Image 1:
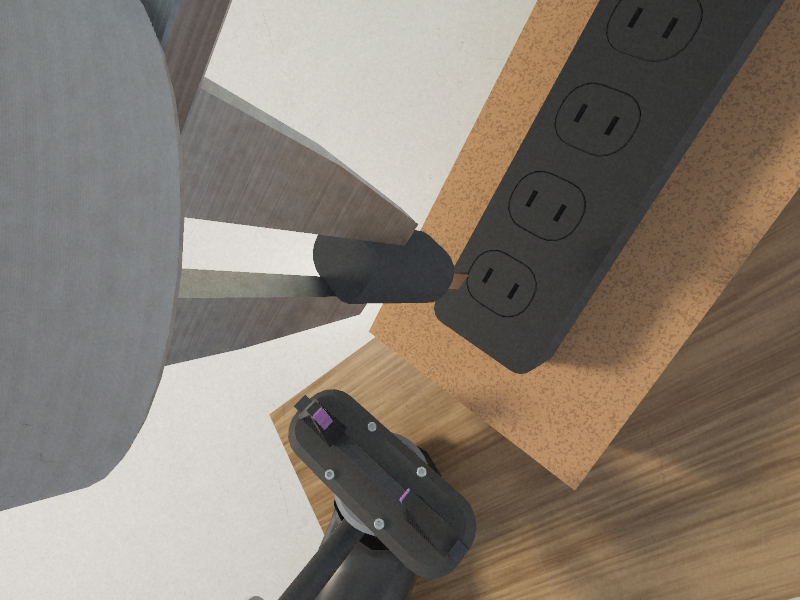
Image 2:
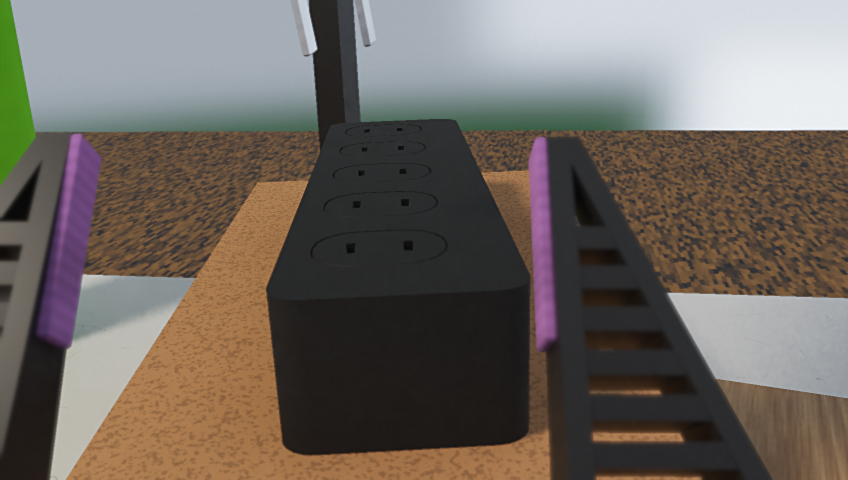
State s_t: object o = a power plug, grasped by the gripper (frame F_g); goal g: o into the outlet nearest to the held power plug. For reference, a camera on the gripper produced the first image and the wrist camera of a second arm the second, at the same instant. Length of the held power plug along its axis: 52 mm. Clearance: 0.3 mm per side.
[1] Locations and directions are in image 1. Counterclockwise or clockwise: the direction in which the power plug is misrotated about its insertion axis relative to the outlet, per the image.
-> clockwise
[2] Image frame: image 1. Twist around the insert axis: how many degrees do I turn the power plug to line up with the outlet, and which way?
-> 9°, counterclockwise
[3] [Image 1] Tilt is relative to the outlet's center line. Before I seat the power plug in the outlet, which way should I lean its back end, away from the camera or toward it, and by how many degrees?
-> Toward the camera, by 8 degrees.
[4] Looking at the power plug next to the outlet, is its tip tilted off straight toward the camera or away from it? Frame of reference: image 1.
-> Its tip is tilted off toward the camera.
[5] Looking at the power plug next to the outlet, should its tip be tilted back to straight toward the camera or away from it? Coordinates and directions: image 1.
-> Its tip should be tilted back away from the camera.
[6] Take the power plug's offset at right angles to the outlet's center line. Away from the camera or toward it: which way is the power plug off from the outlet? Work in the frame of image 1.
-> away
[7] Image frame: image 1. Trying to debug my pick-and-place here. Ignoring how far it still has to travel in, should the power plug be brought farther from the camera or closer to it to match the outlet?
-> Closer
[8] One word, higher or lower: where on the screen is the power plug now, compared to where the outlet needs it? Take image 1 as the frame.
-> higher
